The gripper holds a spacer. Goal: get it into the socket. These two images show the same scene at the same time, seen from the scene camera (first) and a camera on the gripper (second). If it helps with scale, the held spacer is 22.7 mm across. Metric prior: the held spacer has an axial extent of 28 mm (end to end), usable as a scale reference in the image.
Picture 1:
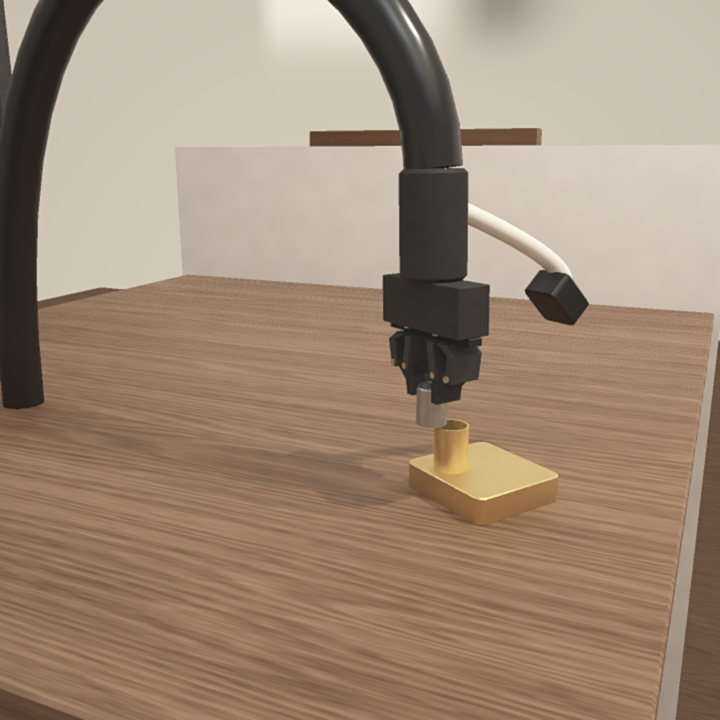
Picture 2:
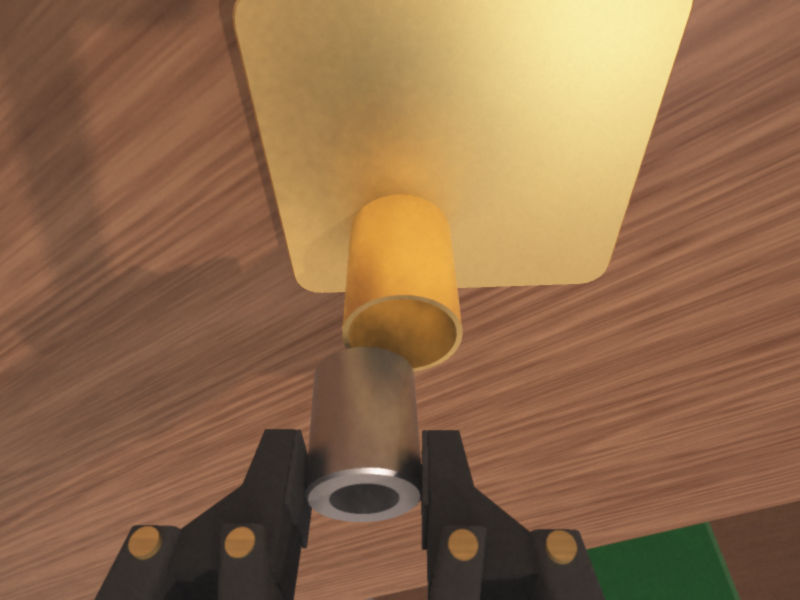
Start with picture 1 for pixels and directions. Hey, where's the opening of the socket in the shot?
(451, 425)

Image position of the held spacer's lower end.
(430, 422)

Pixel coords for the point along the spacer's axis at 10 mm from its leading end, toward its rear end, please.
(431, 409)

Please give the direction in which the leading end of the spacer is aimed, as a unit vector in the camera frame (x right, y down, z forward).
[-0.01, 0.96, 0.28]

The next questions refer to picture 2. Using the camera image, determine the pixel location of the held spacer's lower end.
(364, 378)

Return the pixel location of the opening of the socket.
(402, 336)

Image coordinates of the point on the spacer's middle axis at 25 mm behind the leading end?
(364, 483)

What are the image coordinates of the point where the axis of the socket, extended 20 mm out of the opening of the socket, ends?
(404, 418)

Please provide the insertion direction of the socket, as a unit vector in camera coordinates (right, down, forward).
[-0.01, -0.72, 0.69]

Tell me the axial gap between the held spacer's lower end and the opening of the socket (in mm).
1.8 mm

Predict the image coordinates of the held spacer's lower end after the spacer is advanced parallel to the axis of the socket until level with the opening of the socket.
(364, 372)

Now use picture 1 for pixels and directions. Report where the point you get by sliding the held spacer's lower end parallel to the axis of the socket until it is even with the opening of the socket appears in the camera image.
(430, 424)

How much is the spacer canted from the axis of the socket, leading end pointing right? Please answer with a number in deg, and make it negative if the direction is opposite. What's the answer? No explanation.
-1.2

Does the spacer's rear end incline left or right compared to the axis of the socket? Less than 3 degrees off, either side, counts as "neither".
neither

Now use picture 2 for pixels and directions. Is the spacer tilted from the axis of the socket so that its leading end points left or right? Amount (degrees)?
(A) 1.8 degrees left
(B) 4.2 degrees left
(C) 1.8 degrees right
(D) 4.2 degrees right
A

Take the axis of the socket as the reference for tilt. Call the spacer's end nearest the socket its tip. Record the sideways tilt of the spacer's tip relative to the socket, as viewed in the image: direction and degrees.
Left, 1.8°

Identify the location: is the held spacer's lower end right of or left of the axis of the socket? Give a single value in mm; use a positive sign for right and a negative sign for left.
-8.3

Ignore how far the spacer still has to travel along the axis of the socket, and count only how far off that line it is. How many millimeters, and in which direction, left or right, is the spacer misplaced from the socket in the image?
8.3 mm, left
